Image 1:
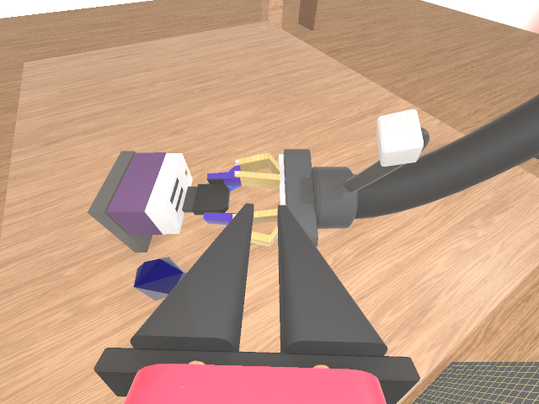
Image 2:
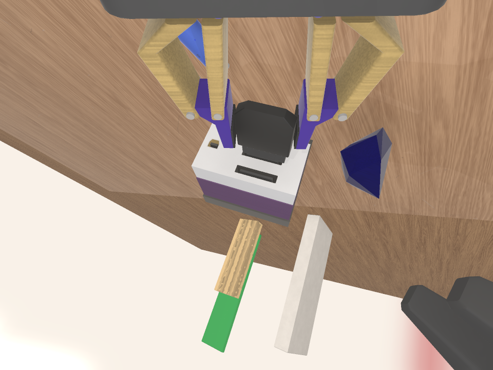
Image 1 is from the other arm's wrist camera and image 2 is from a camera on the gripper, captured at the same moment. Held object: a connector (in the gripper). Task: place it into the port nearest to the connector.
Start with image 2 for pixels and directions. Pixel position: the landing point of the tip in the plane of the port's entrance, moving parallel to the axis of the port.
(264, 160)

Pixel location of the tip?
(264, 154)

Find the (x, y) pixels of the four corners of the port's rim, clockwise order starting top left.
(244, 147), (283, 158), (281, 165), (241, 154)

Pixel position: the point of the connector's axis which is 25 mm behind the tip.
(264, 134)

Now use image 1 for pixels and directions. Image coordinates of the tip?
(185, 199)

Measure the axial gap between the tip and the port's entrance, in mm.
8.7

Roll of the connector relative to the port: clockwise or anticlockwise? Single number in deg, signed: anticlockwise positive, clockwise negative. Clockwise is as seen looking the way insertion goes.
0

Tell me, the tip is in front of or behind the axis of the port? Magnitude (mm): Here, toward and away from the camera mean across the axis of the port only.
3.9 mm in front

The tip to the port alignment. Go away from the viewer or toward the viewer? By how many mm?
3.9 mm away

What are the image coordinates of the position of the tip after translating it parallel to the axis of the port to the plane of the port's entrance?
(178, 199)

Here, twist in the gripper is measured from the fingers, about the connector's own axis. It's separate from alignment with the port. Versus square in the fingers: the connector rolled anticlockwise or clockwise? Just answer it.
clockwise

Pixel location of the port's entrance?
(179, 199)

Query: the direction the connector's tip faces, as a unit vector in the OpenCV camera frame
[-1.00, 0.01, -0.02]

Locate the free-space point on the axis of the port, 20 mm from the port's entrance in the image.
(196, 199)

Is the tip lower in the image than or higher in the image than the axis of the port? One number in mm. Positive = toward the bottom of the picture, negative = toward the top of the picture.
0.1

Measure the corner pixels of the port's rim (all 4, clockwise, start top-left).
(181, 186), (183, 190), (177, 212), (175, 209)

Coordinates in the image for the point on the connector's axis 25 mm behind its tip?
(207, 199)

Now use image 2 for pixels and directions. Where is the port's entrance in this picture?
(262, 156)
